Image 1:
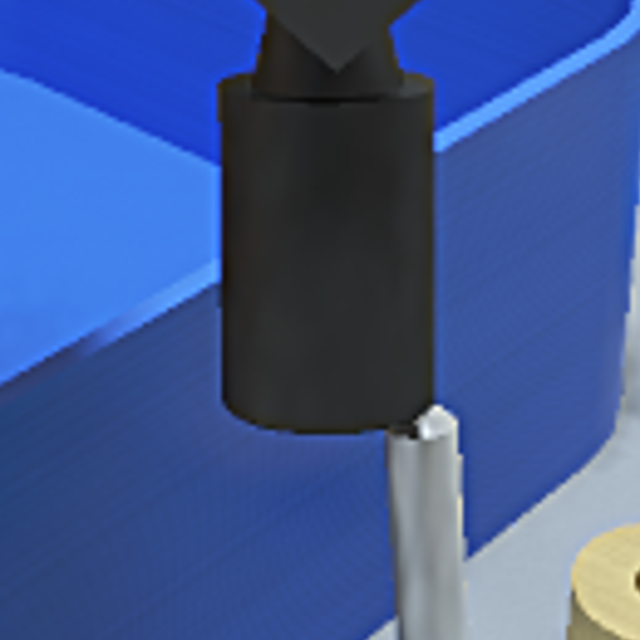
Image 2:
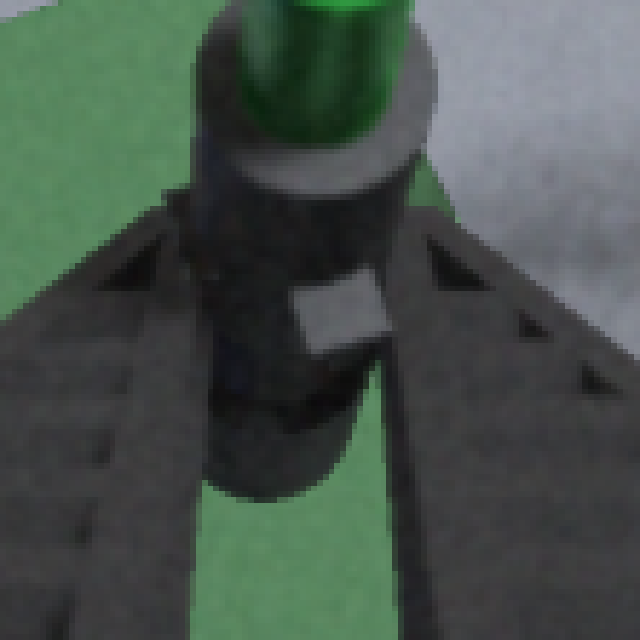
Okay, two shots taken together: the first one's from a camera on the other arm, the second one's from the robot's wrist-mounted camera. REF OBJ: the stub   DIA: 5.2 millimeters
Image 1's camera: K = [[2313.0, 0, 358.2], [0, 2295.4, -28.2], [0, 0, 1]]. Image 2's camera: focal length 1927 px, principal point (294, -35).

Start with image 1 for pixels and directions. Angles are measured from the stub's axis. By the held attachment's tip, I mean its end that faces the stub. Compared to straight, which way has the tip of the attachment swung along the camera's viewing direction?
Toward the camera
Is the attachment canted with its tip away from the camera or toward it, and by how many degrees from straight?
Tip toward the camera, 4°
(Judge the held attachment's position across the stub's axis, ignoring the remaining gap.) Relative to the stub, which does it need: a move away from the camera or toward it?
away
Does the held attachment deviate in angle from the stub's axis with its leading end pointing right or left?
Left
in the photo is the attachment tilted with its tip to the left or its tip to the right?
left
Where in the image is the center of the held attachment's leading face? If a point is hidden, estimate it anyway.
(329, 401)
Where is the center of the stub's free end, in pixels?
(419, 412)
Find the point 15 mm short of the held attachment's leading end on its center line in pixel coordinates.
(327, 186)
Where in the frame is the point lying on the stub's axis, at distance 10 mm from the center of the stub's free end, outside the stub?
(410, 277)
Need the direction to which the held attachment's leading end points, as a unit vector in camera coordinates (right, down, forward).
[0.00, 0.99, 0.13]
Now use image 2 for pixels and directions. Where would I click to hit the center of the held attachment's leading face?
(262, 410)
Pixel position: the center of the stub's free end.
(201, 345)
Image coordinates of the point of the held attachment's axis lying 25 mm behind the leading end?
(277, 318)
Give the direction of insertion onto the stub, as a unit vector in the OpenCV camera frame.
[-0.12, 0.41, 0.91]
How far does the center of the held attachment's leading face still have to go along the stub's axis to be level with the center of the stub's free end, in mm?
3 mm
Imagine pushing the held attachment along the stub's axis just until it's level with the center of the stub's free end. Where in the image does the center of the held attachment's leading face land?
(258, 417)
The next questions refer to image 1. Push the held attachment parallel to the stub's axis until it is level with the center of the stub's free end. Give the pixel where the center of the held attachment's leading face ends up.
(332, 442)
